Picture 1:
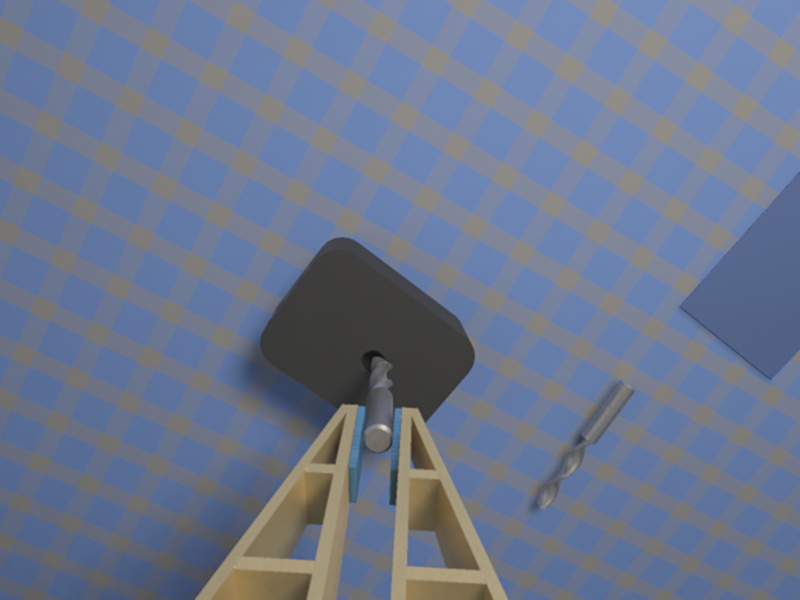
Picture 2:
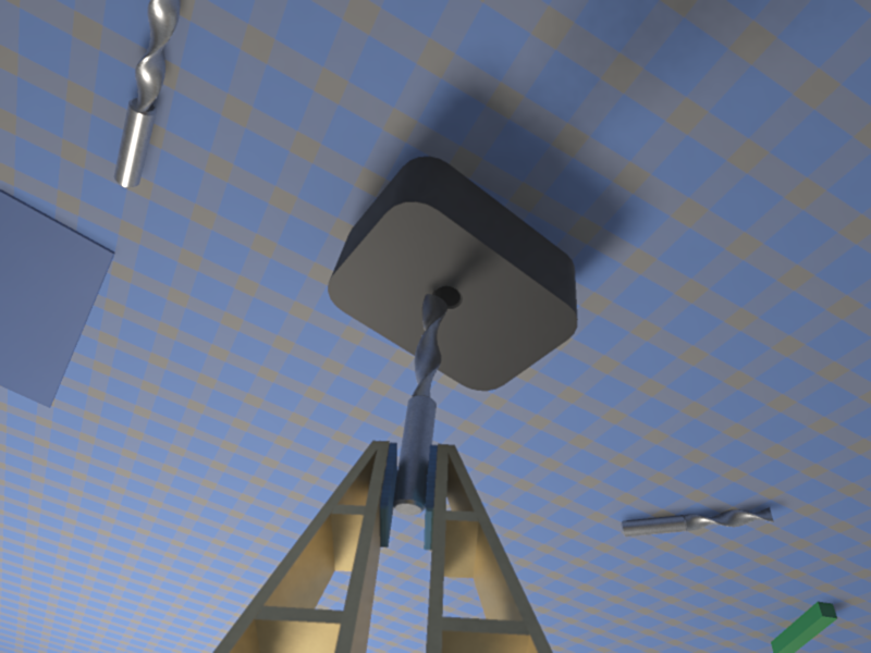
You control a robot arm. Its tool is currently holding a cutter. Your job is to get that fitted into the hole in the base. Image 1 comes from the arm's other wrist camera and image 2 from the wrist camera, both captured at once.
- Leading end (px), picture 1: [381, 363]
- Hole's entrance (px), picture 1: [372, 362]
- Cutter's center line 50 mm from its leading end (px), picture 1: [379, 413]
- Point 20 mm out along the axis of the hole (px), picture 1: [372, 384]
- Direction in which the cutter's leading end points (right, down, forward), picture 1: [-0.02, -0.17, 0.99]
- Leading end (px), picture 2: [435, 300]
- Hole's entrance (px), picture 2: [447, 297]
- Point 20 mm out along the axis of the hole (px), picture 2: [439, 342]
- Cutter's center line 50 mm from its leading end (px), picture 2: [417, 441]
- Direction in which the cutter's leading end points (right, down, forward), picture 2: [0.10, -0.76, 0.65]
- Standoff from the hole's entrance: 2 mm
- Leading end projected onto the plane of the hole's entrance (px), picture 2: [436, 296]
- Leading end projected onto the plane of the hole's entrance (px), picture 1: [381, 362]
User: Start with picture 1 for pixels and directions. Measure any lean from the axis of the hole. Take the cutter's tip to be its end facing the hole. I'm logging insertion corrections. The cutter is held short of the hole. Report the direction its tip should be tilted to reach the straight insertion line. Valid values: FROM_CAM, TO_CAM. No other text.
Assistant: TO_CAM
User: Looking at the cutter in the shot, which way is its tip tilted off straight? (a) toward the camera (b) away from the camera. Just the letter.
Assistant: b
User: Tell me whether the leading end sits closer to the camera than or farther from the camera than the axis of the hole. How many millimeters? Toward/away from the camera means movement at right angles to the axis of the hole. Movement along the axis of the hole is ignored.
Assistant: 0 mm
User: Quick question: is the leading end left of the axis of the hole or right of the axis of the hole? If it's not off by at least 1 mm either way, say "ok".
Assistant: Right
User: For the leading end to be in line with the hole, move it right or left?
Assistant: Left
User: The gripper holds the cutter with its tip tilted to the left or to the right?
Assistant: The tip is tilted to the right.
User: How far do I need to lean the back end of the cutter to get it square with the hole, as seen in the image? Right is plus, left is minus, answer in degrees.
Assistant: 2°
